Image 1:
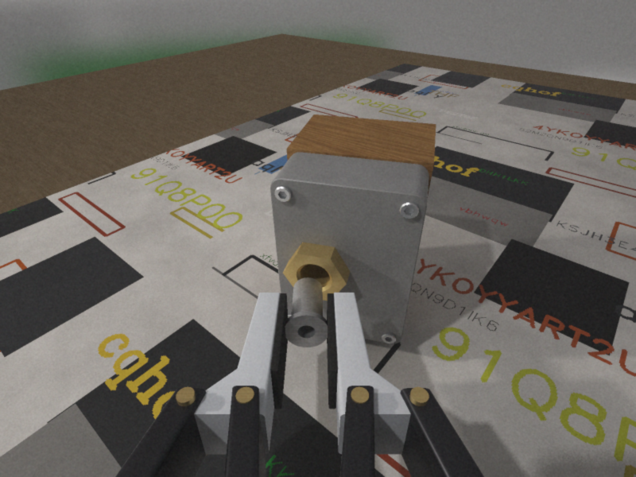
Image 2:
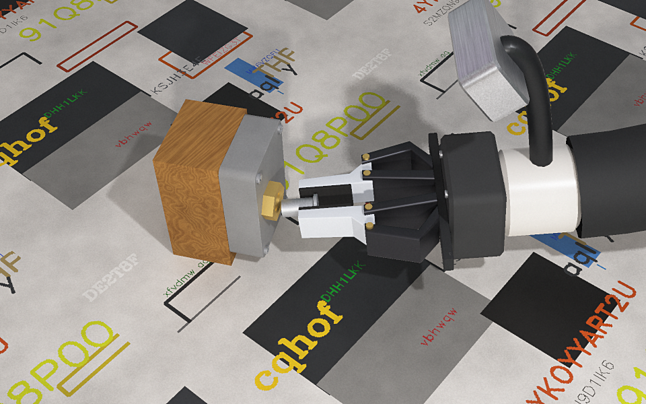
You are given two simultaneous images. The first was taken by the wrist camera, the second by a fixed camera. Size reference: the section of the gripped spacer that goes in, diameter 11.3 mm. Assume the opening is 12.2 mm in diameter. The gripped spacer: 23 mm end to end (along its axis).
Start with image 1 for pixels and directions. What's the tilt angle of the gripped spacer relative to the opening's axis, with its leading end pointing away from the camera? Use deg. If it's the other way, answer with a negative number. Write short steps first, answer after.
Leading end at (308, 289)
20 mm back along its center line: (306, 326)
If it were straight, that would be at (292, 328)
The difference has a component of 5.6 px nearer to the camera
At about 1.78 px/mm, that's 5.6 / 1.78 = 3.1 mm
Its rear end leans asin(3.1 / 20) = 9° that way, so its leading end points further from the camera
Answer: 9
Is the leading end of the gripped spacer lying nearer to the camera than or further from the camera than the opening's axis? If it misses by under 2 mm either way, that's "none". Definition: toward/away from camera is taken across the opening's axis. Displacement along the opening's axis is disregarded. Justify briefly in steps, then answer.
Image 1: leading end at (308, 289), opening at (314, 278)
Image 2: leading end at (282, 208), opening at (278, 202)
Let g be the gap along the axis, d the offset away from image 1's camera, and s the offset to the right in image 1
s ≈ -0.6 mm
In image 1 it looks 4.7 mm out along the axis: 0.71 g + 0.7 d = 4.7
In image 2 it looks 3.6 mm across the axis (down is positive): 0.85 d - 0.53 s = 3.6
Solving: g = 2.8 mm, d = 3.9 mm
Answer: Further
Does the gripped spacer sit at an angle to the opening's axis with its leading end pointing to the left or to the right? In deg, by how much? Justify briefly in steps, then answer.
Leading end at (308, 289)
20 mm back along its center line: (306, 326)
If it were straight, that would be at (292, 328)
The difference has a component of 12.8 px to the right
At about 2.88 px/mm, that's 12.8 / 2.88 = 4.4 mm
Its rear end leans asin(4.4 / 20) = 13° that way, so its leading end points to the left
Answer: 13° left
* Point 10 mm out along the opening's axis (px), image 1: (306, 296)
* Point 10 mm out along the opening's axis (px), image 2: (293, 204)
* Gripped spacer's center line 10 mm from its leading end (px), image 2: (298, 207)
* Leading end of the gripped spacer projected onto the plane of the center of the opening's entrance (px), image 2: (278, 207)
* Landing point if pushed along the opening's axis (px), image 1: (310, 284)
